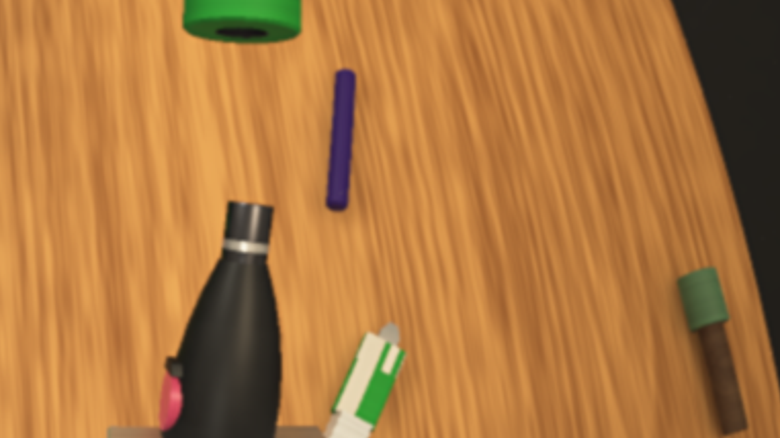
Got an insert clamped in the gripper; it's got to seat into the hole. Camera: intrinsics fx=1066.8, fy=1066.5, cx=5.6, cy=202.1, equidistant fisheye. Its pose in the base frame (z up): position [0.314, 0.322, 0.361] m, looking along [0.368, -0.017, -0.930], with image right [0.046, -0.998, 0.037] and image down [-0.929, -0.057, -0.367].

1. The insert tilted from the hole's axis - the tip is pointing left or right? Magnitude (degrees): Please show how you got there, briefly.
Tip at (251, 203)
20 mm back along its center line: (228, 367)
If it were straight, that would be at (241, 369)
The difference has a component of 12.8 px left
At about 8.24 px/mm, that's 12.8 / 8.24 = 1.6 mm
Its rear end leans asin(1.6 / 20) = 5° that way, so its tip points right
Answer: 5° right
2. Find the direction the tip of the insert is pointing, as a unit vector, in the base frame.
[0.91, -0.06, 0.41]
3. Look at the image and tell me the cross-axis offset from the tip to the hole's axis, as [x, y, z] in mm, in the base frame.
[0.2, 1.7, -0.6]
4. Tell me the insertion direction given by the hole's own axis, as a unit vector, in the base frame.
[0.94, 0.00, 0.34]
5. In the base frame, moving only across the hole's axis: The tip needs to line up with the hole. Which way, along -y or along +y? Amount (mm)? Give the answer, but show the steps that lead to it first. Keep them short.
Move right ≈ -1.8 mm, along [-0.08, -0.97, 0.22]
Move farther from the camera ≈ 0.2 mm, along [0.33, -0.24, -0.91]
y: -1.8 × -0.97 + 0.2 × -0.24 = 1.7 mm
Answer: 1.7 mm +y
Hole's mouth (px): (241, 32)
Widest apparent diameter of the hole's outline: 51 px
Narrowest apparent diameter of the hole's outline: 10 px
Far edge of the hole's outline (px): (242, 37)
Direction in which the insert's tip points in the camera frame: [0.12, -0.99, -0.04]
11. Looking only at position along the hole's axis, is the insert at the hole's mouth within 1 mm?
No
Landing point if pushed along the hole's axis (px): (256, 33)
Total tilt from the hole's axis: 6°
